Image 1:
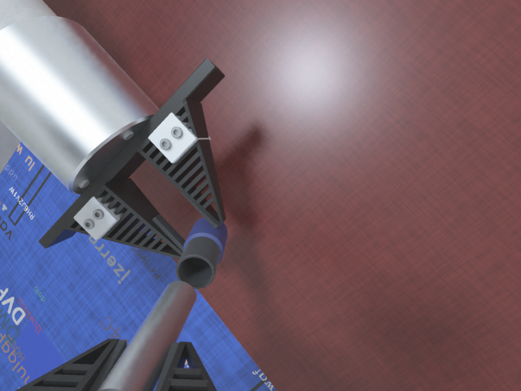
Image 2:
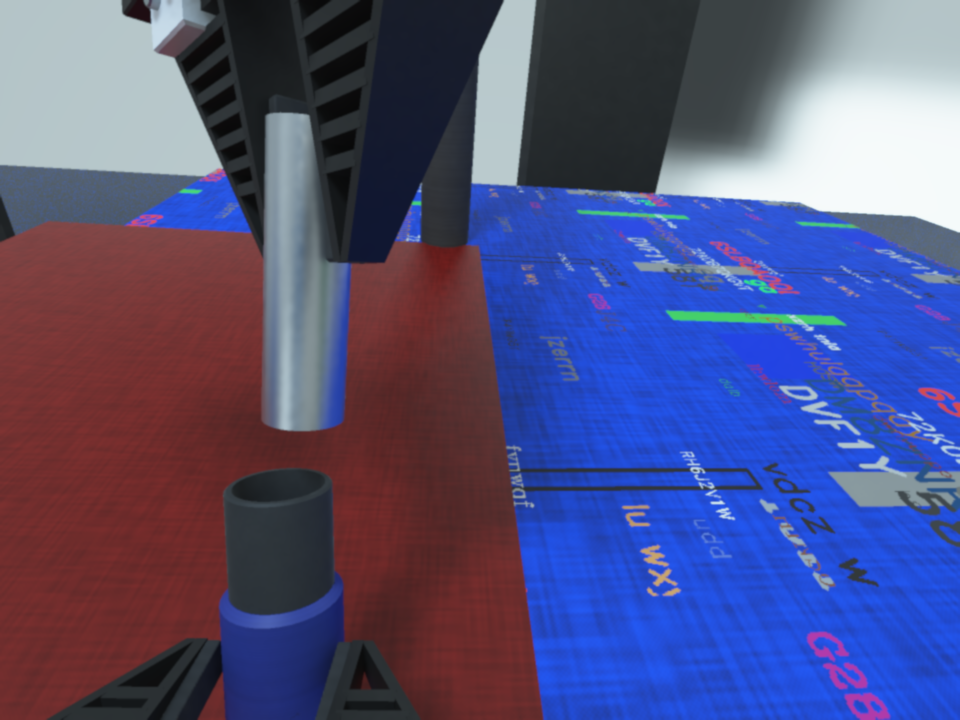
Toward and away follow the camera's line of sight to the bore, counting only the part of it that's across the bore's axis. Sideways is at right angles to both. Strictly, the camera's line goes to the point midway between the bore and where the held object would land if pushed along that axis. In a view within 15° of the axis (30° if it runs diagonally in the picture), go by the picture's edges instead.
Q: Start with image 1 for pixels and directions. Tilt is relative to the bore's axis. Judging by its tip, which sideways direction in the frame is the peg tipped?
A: Right

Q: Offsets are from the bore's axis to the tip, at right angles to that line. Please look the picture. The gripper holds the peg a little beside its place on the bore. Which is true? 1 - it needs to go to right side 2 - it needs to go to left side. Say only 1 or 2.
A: 1

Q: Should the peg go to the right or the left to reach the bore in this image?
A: The right

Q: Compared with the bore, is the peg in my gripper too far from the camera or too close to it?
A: It's too far from the camera.

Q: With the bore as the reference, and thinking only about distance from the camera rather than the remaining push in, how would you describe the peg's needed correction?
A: Closer to the camera

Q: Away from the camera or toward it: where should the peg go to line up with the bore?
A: Toward it

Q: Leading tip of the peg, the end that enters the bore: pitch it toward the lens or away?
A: Away

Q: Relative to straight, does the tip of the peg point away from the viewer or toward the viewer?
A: toward
